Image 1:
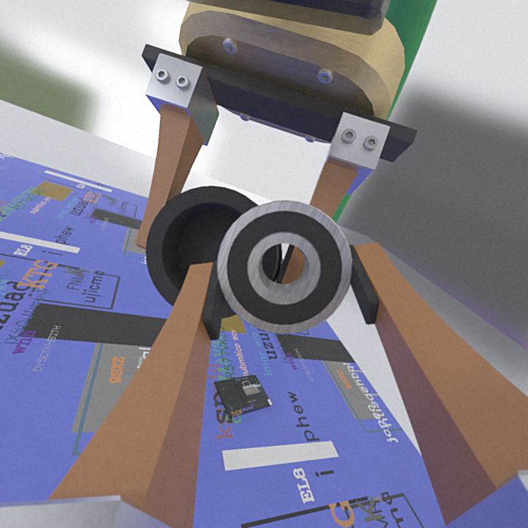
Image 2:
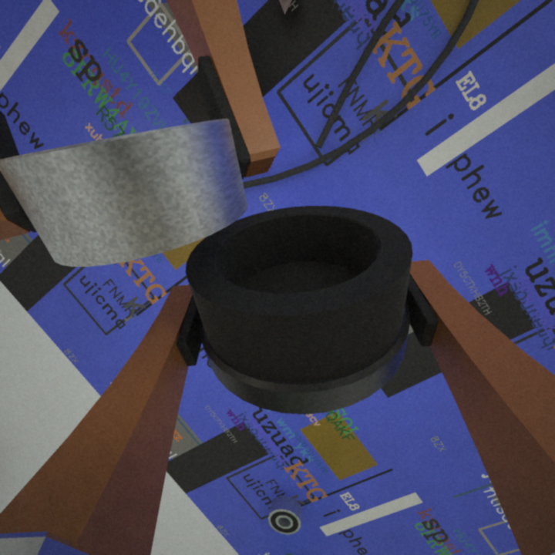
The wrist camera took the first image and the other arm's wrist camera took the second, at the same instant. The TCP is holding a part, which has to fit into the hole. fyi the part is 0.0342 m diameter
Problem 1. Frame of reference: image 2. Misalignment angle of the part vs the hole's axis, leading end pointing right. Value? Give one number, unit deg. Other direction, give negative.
1.7
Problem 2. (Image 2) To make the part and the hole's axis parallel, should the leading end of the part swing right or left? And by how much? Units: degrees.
Left, 1.7°
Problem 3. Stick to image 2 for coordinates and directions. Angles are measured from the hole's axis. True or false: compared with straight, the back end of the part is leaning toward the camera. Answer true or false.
false
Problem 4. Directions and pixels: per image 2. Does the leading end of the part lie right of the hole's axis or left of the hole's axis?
Left
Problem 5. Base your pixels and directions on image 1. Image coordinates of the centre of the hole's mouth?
[210, 253]
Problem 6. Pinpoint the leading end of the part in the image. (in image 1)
[283, 263]
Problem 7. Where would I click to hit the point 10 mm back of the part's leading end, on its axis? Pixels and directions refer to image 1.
[283, 266]
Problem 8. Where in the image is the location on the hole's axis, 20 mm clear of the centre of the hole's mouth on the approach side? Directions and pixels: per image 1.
[190, 252]
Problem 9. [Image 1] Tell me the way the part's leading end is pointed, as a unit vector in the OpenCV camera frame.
[0.06, -0.10, 0.99]
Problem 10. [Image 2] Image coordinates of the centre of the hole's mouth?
[294, 244]
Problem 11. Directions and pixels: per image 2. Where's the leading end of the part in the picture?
[157, 223]
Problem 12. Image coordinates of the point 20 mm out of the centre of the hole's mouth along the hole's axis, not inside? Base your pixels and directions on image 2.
[284, 143]
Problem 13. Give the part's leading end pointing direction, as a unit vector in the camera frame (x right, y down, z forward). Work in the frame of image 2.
[0.16, 0.86, 0.48]
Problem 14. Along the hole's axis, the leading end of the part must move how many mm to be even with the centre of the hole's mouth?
10.1 mm
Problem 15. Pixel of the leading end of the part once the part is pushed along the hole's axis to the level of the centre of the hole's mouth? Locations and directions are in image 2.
[174, 269]
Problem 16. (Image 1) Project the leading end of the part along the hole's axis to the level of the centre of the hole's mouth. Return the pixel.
[283, 262]
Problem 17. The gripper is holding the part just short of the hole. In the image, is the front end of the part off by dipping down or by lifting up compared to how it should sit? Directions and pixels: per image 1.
up
